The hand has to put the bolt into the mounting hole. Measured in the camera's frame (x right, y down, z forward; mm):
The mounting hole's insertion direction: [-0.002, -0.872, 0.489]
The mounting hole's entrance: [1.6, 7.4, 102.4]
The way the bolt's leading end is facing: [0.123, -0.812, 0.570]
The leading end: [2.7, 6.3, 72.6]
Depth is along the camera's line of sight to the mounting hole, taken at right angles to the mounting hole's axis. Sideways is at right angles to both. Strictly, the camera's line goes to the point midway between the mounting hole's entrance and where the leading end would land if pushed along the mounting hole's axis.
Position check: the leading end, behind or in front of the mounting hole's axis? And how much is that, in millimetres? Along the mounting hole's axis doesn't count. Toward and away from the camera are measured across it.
26.4 mm in front
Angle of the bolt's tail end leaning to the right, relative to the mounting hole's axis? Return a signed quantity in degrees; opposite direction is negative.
-7
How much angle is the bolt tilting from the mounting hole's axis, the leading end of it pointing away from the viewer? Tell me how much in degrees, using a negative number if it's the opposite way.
+6
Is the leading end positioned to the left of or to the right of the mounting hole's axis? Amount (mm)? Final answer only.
1.8 mm right
